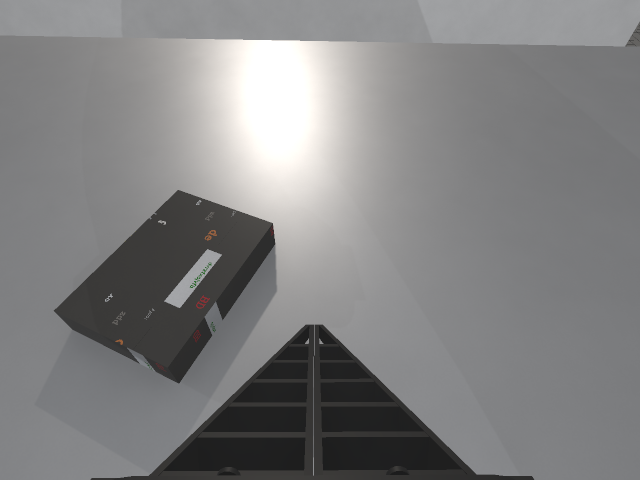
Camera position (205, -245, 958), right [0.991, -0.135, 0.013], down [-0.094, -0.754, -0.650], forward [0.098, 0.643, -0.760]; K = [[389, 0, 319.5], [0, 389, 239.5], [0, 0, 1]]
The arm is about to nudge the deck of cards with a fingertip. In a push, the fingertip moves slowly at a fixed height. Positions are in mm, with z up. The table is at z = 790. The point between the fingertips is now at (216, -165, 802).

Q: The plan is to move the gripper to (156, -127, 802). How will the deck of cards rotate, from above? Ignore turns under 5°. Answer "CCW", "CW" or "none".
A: none
